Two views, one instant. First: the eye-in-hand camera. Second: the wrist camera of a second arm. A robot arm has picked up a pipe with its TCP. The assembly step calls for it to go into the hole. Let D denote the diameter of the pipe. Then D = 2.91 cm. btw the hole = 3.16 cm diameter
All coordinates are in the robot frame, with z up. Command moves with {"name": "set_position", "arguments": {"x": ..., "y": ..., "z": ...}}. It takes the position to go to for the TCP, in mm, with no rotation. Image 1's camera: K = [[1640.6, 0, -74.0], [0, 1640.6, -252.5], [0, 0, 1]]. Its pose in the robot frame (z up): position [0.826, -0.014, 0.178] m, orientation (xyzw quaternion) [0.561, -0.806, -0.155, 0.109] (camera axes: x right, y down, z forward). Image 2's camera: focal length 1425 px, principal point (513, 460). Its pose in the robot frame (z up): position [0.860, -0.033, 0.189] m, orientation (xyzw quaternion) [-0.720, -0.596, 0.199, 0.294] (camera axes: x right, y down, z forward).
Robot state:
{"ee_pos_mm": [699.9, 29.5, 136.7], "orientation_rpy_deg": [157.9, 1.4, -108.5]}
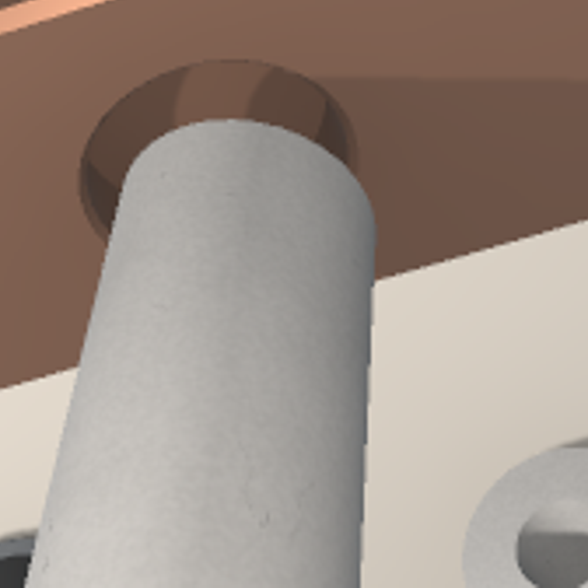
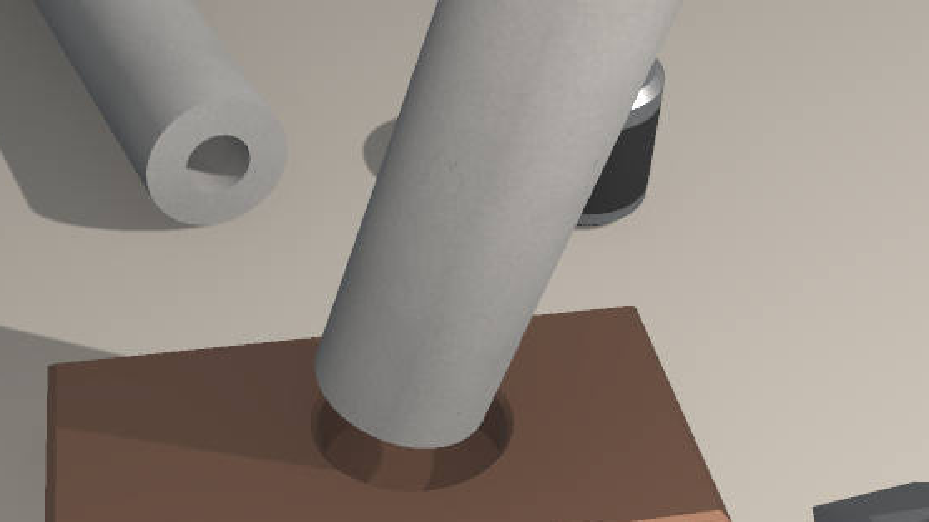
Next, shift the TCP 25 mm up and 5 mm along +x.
{"name": "set_position", "arguments": {"x": 704.9, "y": 29.5, "z": 161.7}}

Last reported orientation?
[157.9, 1.4, -108.5]
